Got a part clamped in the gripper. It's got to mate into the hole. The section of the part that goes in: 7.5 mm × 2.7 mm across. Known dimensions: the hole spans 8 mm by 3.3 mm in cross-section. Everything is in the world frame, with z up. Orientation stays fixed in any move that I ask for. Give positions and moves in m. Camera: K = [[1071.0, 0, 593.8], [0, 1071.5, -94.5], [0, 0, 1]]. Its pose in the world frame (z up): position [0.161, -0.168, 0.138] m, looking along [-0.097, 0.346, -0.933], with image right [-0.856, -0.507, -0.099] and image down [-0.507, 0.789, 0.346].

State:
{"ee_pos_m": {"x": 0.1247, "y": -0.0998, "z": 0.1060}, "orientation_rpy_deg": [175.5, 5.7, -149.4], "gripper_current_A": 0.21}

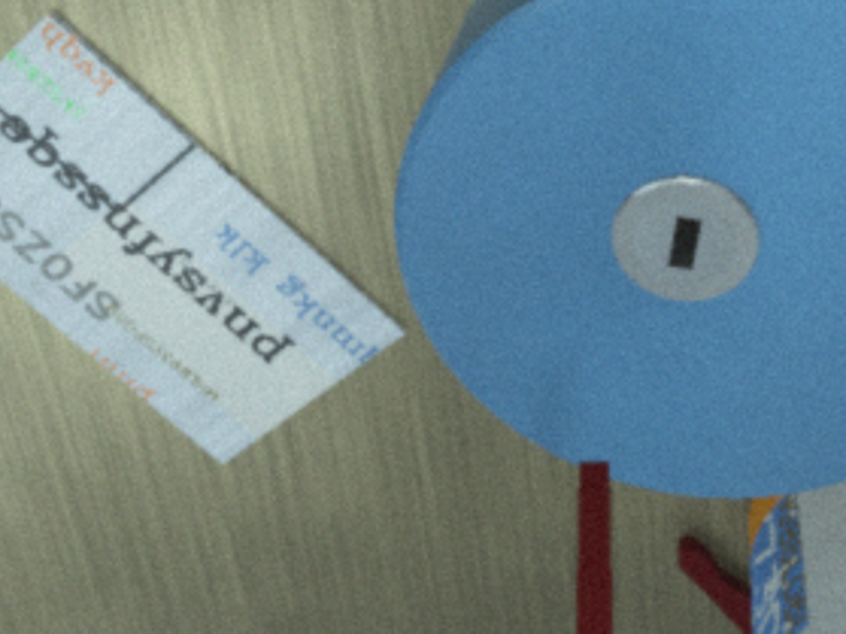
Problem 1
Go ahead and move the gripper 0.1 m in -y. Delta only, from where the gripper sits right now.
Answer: {"x": 0.0000, "y": -0.1000, "z": 0.0000}
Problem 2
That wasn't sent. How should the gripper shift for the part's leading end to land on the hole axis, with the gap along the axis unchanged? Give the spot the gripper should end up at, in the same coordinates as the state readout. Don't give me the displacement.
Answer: {"x": 0.1146, "y": -0.0977, "z": 0.1060}
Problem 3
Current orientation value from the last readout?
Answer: [175.5, 5.7, -149.4]
